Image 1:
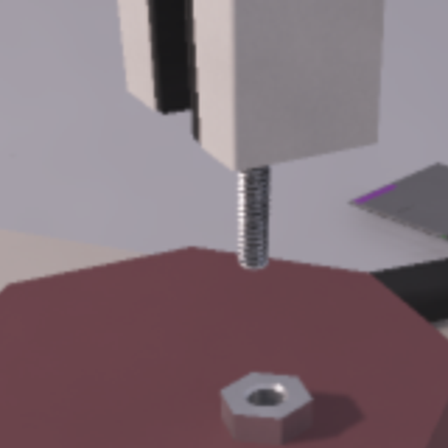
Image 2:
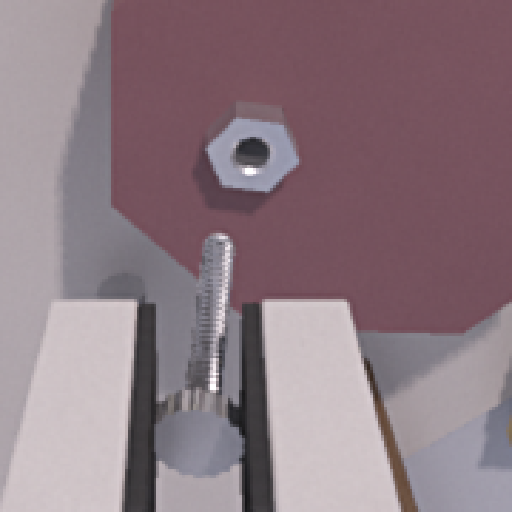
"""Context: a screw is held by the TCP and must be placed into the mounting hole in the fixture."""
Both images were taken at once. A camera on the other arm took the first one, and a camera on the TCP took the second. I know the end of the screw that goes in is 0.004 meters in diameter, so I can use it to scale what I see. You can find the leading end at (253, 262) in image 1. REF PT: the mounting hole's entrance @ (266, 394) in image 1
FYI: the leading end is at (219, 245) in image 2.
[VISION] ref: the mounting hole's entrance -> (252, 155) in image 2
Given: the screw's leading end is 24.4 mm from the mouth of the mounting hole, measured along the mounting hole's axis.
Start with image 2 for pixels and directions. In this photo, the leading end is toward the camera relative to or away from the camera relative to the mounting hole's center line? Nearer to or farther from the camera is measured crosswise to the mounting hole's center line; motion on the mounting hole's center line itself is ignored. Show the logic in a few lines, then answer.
Image 2: leading end at (219, 245), mounting hole at (252, 155)
Image 1: leading end at (253, 262), mounting hole at (266, 394)
Let g be the gap along the axis, d the offset away from image 2's camera, and s the offset to the right in image 2
s ≈ -5.1 mm
In image 2 it looks 10.7 mm out along the axis: 0.58 g + 0.81 d + 0.02 s = 10.7
In image 1 it looks 17.5 mm out along the axis: 0.85 g + 0.25 d + 0.45 s = 17.5
Solving: g = 24.5 mm, d = -4.2 mm
Answer: toward
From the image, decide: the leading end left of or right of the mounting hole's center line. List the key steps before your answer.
Leading end at (219, 245), mounting hole at (252, 155)
Gap along the axis ≈ 24.4 mm
Pushed straight in, it lands at (216, 133)
Its miss has a component of 35.0 px left
Scale that way ≈ 6.92 px/mm
Offset = 35.0 / 6.92 = 5.1 mm
Answer: left
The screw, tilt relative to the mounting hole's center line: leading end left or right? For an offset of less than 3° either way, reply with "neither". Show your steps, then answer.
Leading end at (219, 245)
20 mm back along its center line: (205, 368)
If it were straight, that would be at (222, 368)
The difference has a component of 16.7 px left
At about 9.27 px/mm, that's 16.7 / 9.27 = 1.8 mm
Its rear end leans asin(1.8 / 20) = 5° that way, so its leading end points right
Answer: right
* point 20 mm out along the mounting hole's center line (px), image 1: (262, 270)
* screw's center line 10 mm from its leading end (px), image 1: (254, 194)
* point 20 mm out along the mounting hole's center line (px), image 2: (259, 246)
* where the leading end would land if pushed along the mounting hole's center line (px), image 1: (259, 418)
